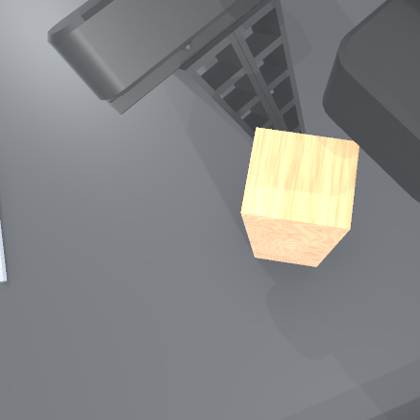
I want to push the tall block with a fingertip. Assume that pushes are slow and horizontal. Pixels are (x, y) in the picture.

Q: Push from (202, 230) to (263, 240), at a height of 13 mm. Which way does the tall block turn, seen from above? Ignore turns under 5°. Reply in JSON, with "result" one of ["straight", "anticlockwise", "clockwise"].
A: {"result": "anticlockwise"}
